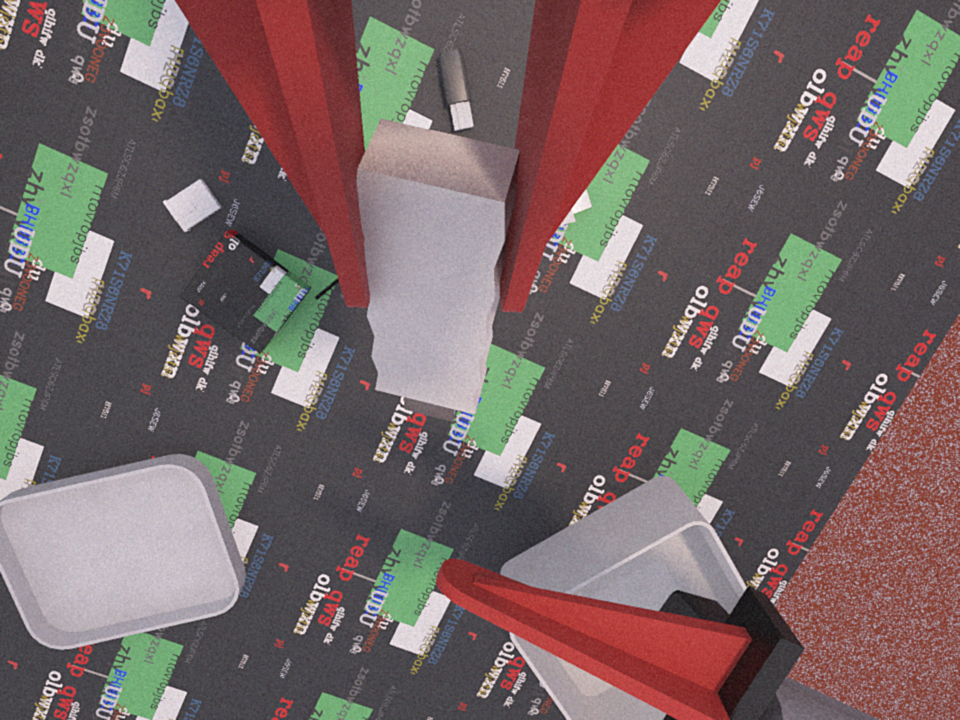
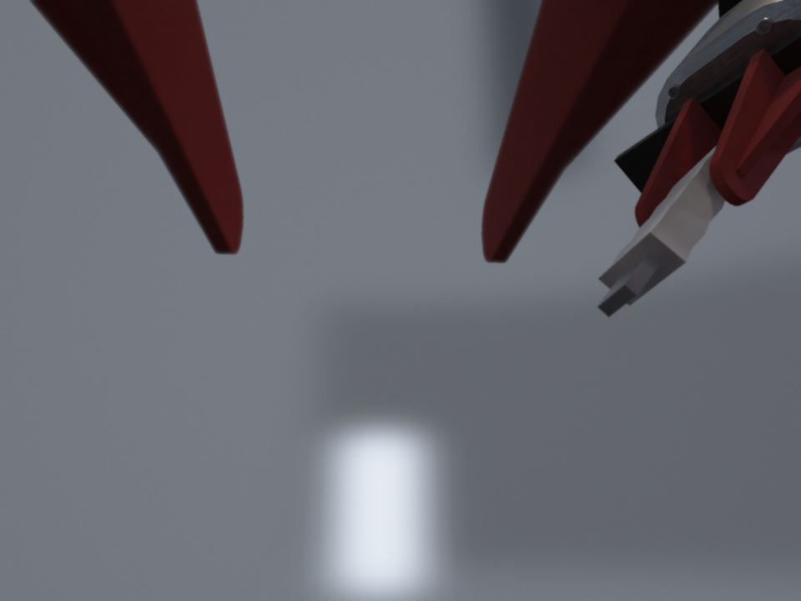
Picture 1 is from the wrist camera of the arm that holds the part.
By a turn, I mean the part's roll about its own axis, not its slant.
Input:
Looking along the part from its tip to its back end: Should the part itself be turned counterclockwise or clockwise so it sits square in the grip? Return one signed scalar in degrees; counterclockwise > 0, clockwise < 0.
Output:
-13.8
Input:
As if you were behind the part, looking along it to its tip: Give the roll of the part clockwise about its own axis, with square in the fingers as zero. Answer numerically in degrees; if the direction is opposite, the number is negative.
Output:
+13.8
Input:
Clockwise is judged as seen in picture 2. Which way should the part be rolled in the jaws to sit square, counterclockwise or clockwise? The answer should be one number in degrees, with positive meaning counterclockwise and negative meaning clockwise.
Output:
-13.8
